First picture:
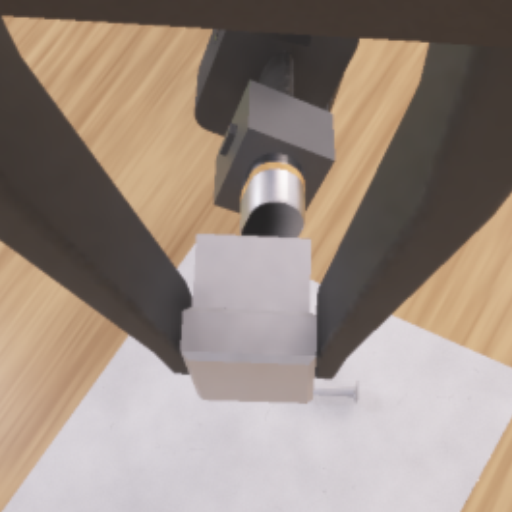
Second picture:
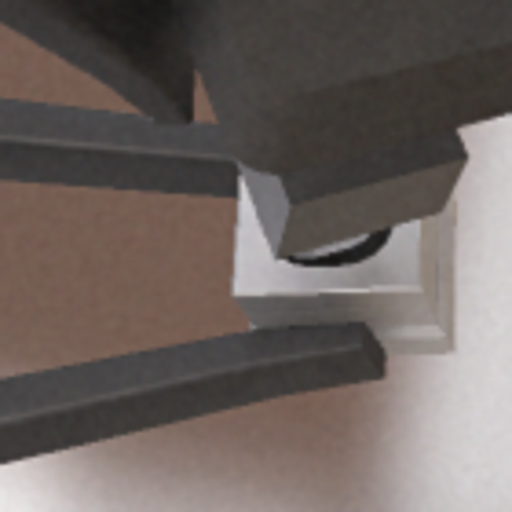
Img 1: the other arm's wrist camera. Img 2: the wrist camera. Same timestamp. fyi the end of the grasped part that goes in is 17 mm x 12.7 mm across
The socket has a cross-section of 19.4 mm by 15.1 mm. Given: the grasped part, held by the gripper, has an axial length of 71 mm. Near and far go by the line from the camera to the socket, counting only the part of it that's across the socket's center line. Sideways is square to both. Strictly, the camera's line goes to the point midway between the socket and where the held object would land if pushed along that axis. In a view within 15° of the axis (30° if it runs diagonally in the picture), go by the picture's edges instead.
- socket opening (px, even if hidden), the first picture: (257, 264)
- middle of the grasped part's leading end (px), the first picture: (272, 229)
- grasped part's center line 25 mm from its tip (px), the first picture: (273, 154)
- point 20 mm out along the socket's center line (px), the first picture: (260, 181)
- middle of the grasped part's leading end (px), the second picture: (317, 214)
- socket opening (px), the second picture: (329, 218)
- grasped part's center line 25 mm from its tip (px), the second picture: (343, 132)
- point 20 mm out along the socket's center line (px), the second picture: (299, 160)
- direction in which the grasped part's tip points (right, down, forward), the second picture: [-0.30, 0.40, 0.86]
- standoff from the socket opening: 8.5 mm
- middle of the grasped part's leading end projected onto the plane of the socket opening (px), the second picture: (329, 236)
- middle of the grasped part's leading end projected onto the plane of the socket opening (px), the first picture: (271, 265)
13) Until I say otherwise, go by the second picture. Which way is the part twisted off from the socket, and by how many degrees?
Counterclockwise, 23°
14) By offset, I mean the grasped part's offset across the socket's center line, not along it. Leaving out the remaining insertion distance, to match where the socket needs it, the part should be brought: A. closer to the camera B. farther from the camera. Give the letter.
B
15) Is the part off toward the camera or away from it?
toward
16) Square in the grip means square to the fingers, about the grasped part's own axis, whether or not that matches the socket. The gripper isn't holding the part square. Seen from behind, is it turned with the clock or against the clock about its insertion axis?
It's turned against the clock.
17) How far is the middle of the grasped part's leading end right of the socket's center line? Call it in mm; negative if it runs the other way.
-1.3
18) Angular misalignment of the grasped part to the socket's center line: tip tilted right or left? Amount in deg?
18° left
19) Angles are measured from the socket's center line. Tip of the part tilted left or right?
Left
